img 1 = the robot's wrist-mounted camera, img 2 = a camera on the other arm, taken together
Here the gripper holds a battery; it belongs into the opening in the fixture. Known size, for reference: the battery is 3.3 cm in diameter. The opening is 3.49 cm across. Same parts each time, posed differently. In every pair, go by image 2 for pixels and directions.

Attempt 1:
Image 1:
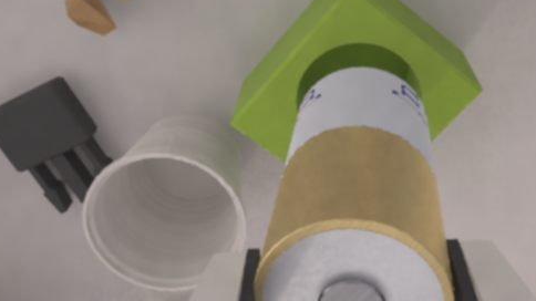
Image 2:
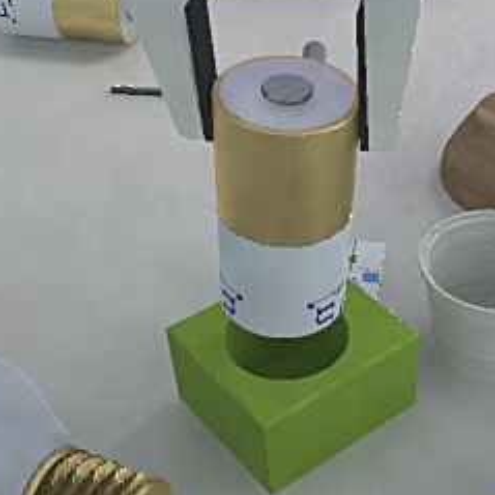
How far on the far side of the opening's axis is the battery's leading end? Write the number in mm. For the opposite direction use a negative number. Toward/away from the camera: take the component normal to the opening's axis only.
-0.3
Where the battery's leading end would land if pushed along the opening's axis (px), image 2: (285, 335)

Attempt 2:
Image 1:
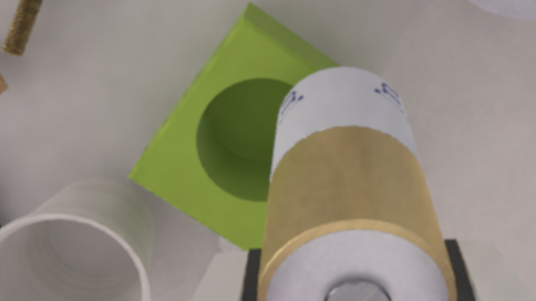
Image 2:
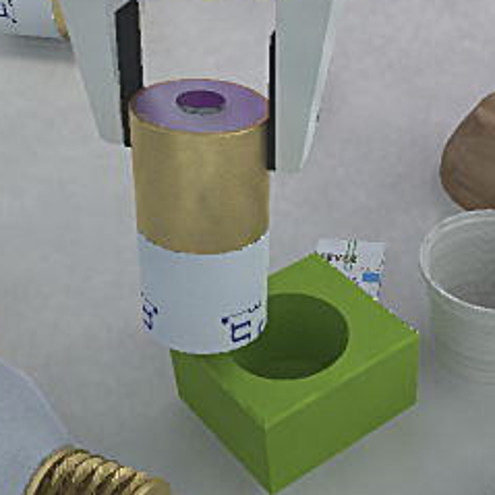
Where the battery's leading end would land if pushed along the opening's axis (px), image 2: (208, 337)
